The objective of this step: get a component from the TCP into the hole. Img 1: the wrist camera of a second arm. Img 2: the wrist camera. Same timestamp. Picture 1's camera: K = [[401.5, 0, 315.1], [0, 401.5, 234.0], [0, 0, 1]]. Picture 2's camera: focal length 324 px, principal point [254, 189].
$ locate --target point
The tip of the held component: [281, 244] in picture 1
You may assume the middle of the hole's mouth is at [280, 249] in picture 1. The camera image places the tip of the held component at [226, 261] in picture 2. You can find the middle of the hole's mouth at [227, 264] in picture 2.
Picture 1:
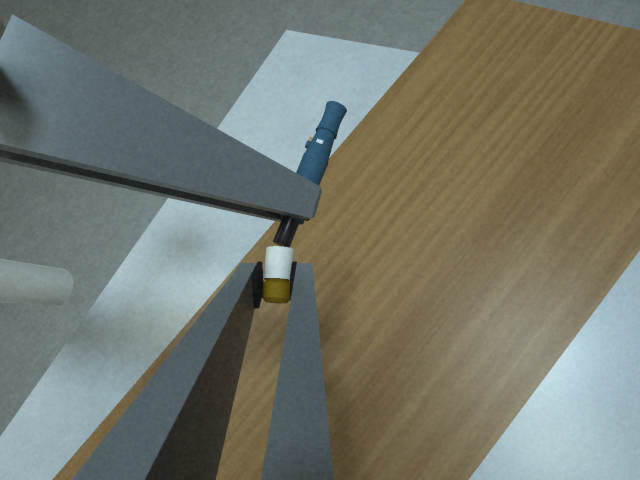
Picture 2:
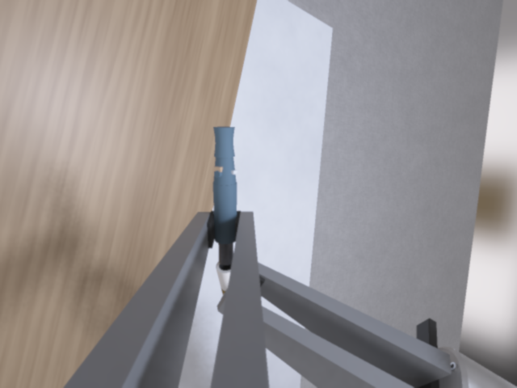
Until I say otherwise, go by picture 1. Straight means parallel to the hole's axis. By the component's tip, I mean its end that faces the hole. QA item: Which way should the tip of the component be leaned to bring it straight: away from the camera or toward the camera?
The tip should be leaned 3° toward the camera.
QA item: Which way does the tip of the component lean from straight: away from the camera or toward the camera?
The tip leans 3° away from the camera.
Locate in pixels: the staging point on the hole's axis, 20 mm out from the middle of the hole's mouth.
[283, 206]
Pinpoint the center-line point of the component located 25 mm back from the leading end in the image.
[300, 195]
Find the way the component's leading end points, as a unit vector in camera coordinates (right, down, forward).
[-0.36, 0.91, -0.19]
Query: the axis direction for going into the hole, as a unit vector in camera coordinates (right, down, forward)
[-0.06, 0.97, -0.23]
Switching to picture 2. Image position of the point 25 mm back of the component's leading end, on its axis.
[225, 218]
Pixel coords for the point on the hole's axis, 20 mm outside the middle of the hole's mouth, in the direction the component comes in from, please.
[220, 236]
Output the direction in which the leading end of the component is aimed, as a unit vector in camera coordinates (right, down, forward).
[-0.01, 0.97, 0.23]
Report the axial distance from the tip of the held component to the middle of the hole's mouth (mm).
2.0
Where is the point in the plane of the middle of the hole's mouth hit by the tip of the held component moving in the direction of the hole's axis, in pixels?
[226, 264]
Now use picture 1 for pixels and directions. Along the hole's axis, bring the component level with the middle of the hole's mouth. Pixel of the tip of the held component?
[280, 249]
